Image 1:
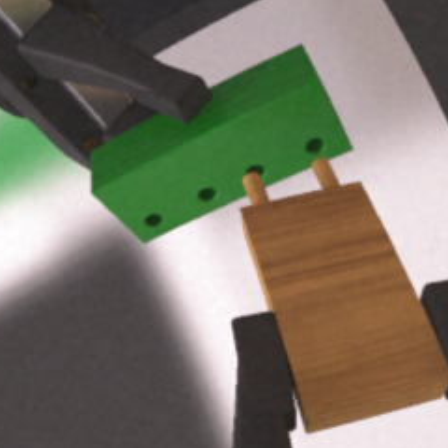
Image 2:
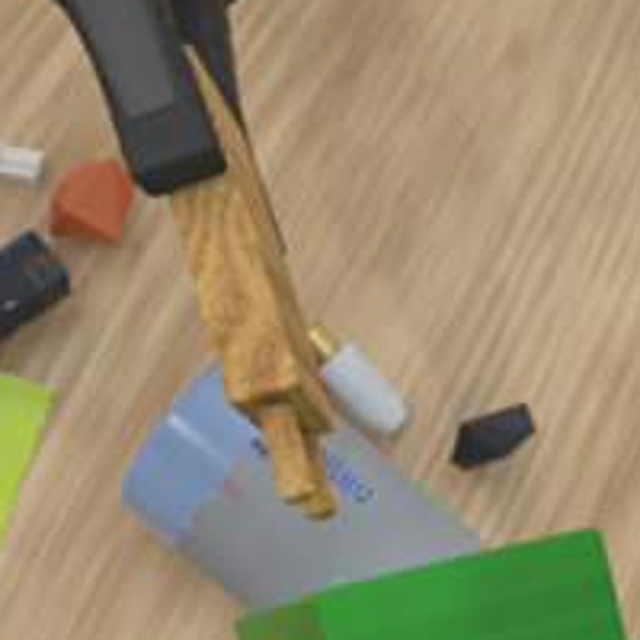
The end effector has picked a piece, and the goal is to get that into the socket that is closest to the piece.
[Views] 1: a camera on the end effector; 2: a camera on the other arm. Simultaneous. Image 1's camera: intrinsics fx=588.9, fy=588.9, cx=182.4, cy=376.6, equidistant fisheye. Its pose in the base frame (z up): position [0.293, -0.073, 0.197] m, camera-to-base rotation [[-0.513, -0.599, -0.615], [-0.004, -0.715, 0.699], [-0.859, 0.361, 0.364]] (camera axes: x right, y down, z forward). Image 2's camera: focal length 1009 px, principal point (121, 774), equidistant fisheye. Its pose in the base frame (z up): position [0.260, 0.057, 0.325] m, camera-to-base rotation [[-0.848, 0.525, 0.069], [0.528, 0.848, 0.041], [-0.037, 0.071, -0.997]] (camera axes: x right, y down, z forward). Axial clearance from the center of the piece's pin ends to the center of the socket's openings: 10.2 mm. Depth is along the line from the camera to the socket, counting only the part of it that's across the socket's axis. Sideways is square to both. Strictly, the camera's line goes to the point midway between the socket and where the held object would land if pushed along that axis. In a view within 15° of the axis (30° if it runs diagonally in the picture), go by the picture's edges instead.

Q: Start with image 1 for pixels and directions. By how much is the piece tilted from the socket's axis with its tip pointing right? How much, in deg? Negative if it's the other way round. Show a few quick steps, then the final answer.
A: Tip at (285, 169)
50 mm back along its center line: (362, 359)
If it were straight, that would be at (343, 362)
The difference has a component of 19.2 px right
At about 5.57 px/mm, that's 19.2 / 5.57 = 3.4 mm
Its tail end leans asin(3.4 / 50) = 4° that way, so its tip points left
So: -4

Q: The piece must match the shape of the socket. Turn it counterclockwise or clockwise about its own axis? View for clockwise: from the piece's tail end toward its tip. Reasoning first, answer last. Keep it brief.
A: Across its tip, its midline runs from (242, 179) to (327, 161)
Matched to the socket, that would run from (246, 189) to (325, 150)
So it's rolled about 20° clockwise
So: Counterclockwise

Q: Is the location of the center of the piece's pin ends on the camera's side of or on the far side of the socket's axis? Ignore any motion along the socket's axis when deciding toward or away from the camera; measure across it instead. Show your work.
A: Image 1: tip at (285, 169), socket at (285, 159)
Image 2: tip at (312, 510), socket at (386, 579)
Let g be the gap along the axis, d the offset away from image 1's camera, and s the offset to the right in image 1
s ≈ -0.8 mm
In image 1 it looks 2.3 mm out along the axis: 0.69 g + 0.73 d = 2.3
In image 2 it looks 10.2 mm out along the axis: 1.0 g - 0.01 s = 10.2
Solving: g = 10.2 mm, d = -6.5 mm
So: Camera's side

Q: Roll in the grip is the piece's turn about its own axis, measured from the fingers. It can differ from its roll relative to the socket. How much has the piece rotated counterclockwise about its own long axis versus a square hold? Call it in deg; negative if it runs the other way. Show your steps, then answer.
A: Across its tip, its midline runs from (242, 179) to (327, 161)
Square in the fingers, that would run from (242, 179) to (327, 161)
So it's rolled about 0°
So: 0
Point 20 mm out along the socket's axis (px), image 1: (305, 217)
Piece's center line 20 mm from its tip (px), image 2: (270, 357)
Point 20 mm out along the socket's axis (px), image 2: (342, 421)
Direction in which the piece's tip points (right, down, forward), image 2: [0.23, 0.97, 0.05]
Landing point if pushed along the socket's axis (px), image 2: (334, 592)
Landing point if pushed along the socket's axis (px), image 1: (275, 141)
